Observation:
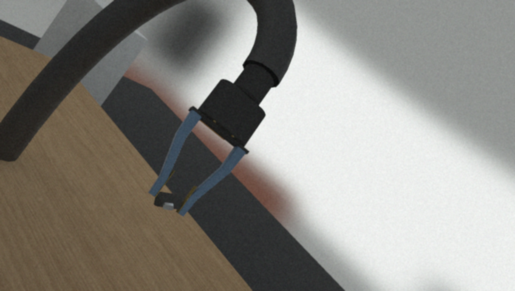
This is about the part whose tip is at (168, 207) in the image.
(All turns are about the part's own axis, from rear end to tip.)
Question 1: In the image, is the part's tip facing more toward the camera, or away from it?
toward

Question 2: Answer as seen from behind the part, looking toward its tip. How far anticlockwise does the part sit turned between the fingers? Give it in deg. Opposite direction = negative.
-27

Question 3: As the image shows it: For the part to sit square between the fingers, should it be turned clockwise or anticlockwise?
clockwise

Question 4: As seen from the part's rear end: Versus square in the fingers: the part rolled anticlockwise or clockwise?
clockwise
